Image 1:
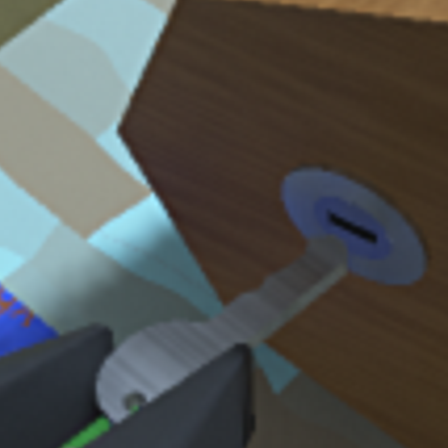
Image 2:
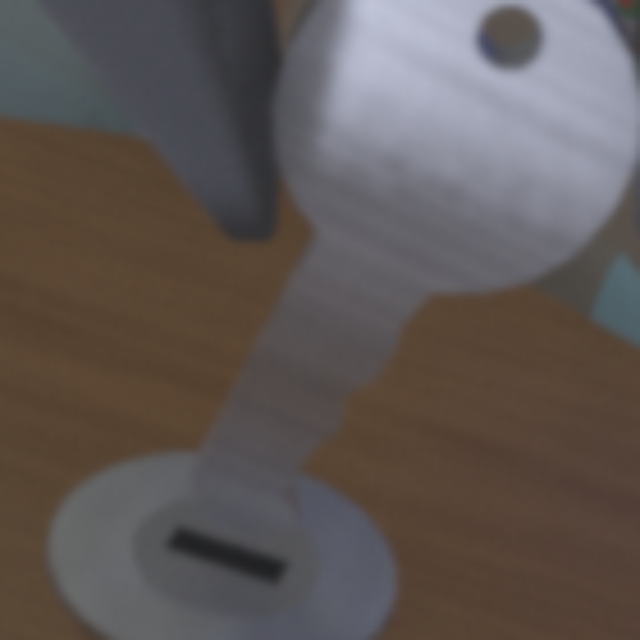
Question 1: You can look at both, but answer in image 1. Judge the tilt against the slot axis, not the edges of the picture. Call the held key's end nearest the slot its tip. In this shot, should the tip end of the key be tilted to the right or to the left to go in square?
It should be tilted to the left.

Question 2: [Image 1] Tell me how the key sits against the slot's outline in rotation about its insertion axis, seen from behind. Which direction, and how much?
Counterclockwise, 13 degrees

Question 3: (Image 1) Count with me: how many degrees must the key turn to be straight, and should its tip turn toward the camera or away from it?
6 degrees, away from the camera.
